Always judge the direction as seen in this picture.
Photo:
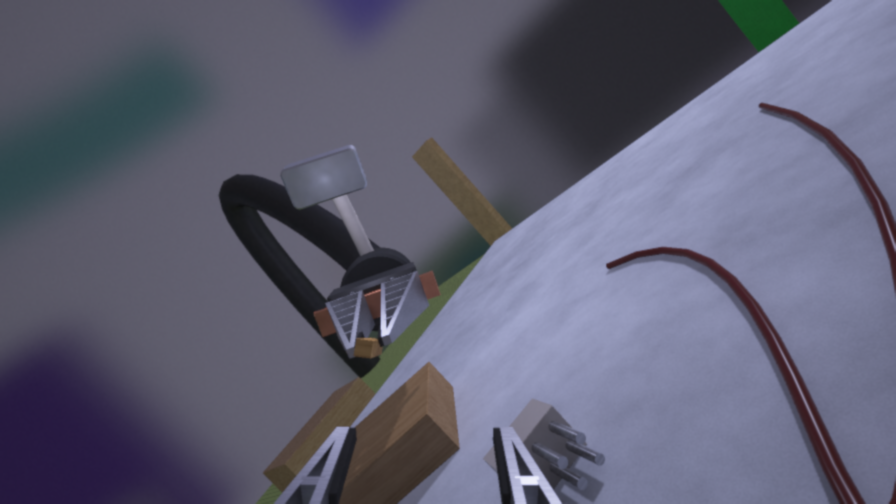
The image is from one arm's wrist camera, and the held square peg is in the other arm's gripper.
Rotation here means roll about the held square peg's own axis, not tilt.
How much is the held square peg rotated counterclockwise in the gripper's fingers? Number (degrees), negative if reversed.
-27
